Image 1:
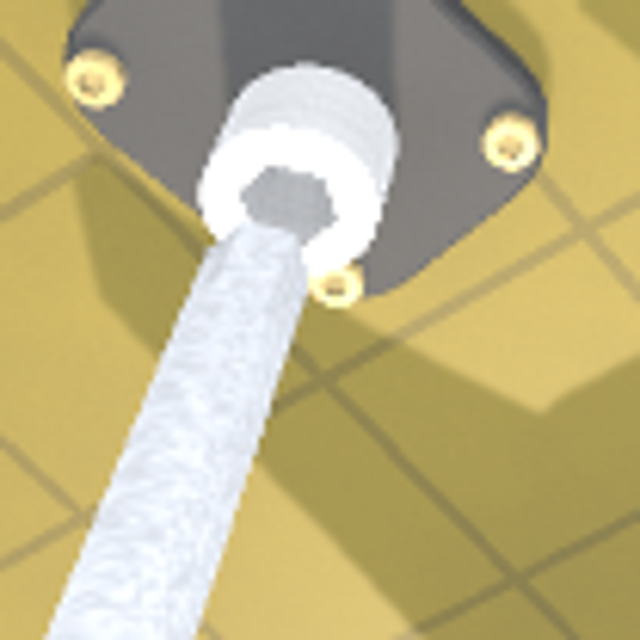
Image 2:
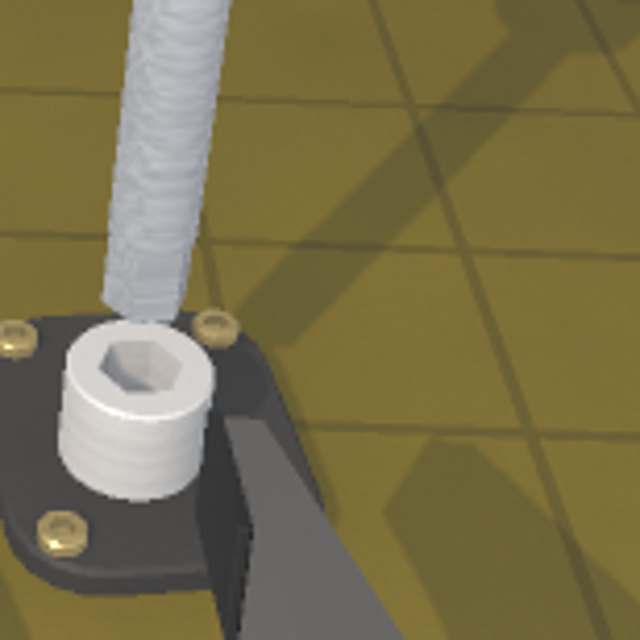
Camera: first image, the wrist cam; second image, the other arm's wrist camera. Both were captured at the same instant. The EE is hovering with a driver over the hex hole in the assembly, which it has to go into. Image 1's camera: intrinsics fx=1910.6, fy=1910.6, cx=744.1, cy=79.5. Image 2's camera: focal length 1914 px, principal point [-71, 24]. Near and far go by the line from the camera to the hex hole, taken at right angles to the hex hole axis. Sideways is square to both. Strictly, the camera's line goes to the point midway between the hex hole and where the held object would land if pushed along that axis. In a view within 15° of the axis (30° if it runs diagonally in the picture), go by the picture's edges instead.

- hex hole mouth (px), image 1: [288, 205]
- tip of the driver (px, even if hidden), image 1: [261, 259]
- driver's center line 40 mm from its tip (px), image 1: [145, 571]
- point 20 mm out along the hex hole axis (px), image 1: [242, 331]
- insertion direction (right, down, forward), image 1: [-0.01, -0.48, 0.87]
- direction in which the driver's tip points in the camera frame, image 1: [-0.01, -0.48, 0.87]
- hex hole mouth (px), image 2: [140, 366]
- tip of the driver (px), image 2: [143, 301]
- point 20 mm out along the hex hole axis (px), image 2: [158, 225]
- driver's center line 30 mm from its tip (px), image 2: [172, 74]
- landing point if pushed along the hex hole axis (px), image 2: [135, 363]
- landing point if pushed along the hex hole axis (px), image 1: [281, 205]
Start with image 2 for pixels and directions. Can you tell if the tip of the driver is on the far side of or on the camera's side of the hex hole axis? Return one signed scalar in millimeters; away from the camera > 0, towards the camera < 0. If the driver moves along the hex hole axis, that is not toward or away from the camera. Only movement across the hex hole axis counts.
0.3
